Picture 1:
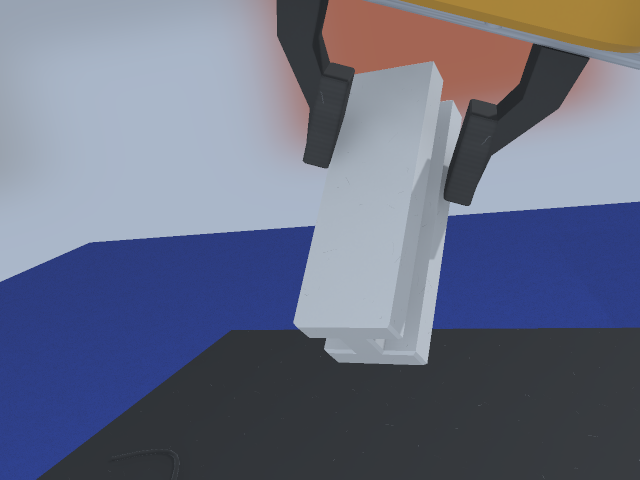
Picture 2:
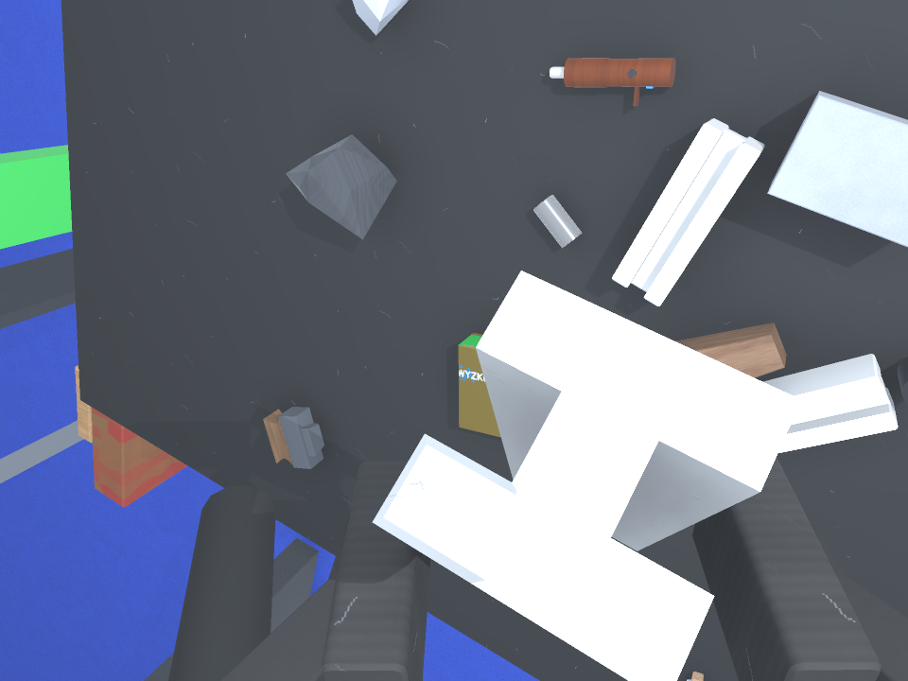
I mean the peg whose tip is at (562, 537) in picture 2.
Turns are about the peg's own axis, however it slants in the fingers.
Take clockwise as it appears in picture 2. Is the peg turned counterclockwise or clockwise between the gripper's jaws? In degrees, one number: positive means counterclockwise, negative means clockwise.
-31
